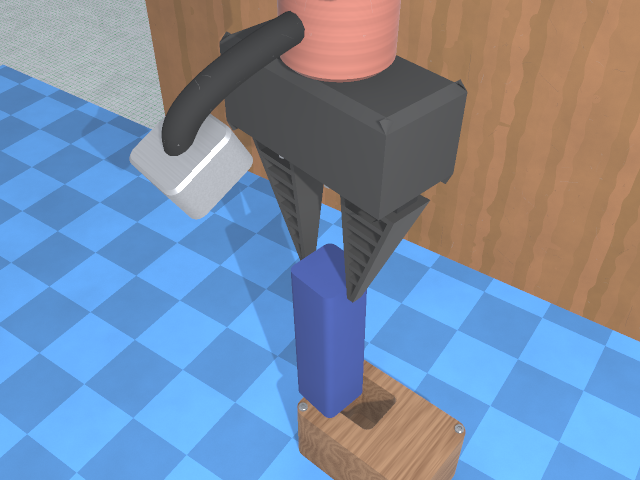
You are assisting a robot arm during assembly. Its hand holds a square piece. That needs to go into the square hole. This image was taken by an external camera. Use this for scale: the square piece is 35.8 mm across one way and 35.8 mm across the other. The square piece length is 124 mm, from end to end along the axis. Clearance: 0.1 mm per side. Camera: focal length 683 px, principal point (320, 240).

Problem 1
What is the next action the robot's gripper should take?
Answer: Turn the square piece 7° anticlockwise, as seen from its tail end. Shift the square piece 24 mm to the right and 6 mm nearer to the camera. Then push it straight in.
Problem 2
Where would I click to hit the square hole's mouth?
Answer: (363, 400)
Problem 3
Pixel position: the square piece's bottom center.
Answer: (330, 390)
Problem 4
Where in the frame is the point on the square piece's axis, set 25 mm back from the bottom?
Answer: (330, 369)
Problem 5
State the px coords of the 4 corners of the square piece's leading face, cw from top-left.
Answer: (295, 389), (331, 361), (365, 390), (329, 420)
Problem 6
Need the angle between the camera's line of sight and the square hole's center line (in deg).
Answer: 35
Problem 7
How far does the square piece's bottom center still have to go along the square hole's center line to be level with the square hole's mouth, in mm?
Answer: 2 mm
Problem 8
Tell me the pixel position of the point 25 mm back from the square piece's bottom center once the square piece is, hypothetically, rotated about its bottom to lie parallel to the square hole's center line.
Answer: (330, 368)
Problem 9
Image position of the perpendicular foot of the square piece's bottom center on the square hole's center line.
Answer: (363, 399)
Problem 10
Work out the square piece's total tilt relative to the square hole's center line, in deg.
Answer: 1
